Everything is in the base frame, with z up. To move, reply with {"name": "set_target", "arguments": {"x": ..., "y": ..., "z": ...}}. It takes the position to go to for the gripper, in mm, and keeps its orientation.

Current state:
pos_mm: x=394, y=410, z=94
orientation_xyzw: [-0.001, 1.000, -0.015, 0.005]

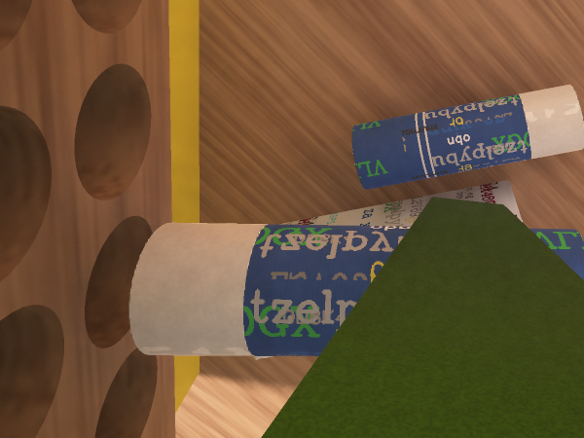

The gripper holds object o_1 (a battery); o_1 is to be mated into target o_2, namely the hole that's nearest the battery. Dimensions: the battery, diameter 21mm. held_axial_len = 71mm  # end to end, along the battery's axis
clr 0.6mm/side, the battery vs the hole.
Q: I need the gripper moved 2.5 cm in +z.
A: {"name": "set_target", "arguments": {"x": 394, "y": 410, "z": 119}}
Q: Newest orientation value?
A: [-0.001, 1.000, -0.015, 0.005]
